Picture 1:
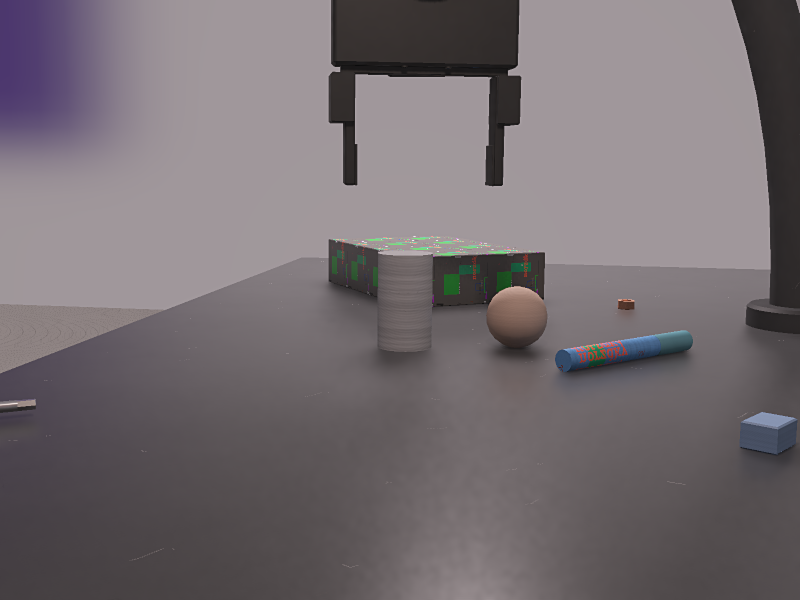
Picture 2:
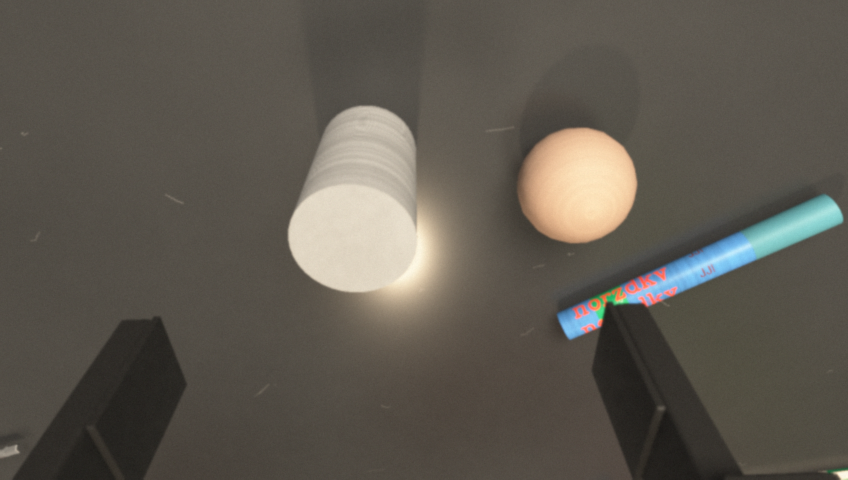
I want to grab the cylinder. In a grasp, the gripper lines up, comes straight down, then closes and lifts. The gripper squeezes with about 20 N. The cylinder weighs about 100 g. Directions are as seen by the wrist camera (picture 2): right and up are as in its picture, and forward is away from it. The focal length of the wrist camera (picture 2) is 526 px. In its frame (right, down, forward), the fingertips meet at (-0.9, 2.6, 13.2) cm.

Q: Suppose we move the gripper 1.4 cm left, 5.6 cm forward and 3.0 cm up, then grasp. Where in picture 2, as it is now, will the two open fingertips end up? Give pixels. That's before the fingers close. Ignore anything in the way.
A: (211, 233) and (507, 223)

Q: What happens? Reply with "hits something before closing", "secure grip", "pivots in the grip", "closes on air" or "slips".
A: secure grip

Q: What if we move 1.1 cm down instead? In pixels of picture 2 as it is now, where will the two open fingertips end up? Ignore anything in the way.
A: (175, 394) and (597, 380)
